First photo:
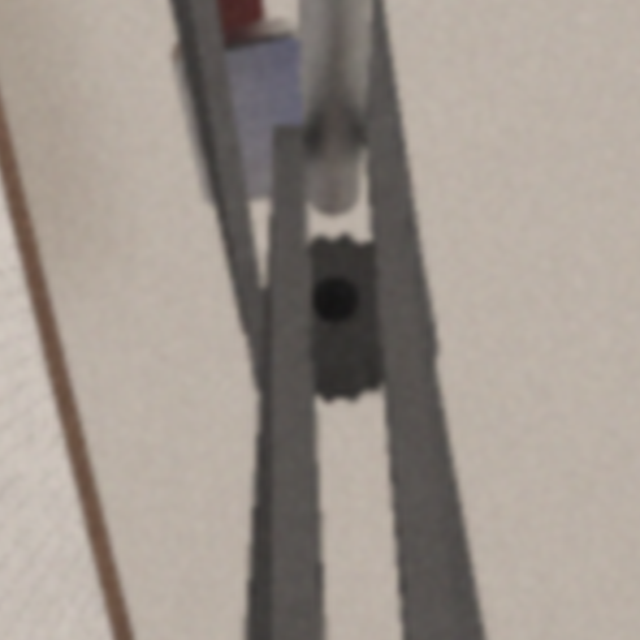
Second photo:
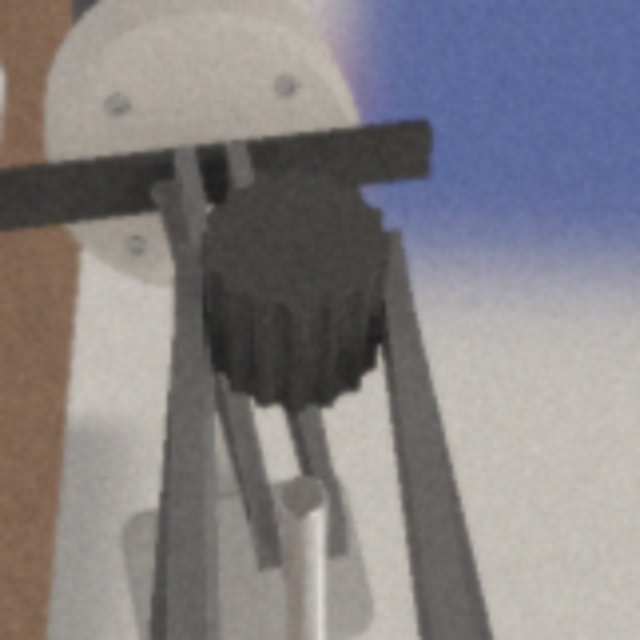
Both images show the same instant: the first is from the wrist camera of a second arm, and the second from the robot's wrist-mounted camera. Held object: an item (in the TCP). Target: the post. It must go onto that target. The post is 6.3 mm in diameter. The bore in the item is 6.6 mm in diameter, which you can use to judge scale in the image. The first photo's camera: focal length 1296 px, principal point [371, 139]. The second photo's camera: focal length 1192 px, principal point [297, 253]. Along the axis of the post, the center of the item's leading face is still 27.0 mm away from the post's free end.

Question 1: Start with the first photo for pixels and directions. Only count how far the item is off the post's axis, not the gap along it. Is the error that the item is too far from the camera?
No

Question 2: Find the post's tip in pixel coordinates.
[332, 192]

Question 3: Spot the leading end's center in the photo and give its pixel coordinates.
[334, 299]

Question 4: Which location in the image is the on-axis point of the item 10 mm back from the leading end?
[337, 323]

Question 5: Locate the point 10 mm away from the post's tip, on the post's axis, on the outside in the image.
[332, 224]

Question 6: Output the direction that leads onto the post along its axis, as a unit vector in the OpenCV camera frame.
[0.03, -0.43, -0.90]

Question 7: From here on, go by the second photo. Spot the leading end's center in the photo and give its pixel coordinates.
[294, 341]

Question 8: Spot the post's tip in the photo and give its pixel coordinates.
[302, 495]

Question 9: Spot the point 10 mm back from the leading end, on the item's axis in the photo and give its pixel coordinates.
[295, 281]

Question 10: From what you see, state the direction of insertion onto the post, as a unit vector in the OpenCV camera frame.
[0.02, 0.66, 0.75]

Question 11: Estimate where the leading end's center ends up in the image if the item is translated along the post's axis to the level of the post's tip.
[297, 469]

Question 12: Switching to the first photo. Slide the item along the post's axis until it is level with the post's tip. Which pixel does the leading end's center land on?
[336, 223]

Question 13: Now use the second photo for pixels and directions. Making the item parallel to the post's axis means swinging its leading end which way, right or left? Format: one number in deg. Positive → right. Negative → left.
2.0

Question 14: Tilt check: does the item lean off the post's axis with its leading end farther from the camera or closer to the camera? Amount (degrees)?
1.5° closer
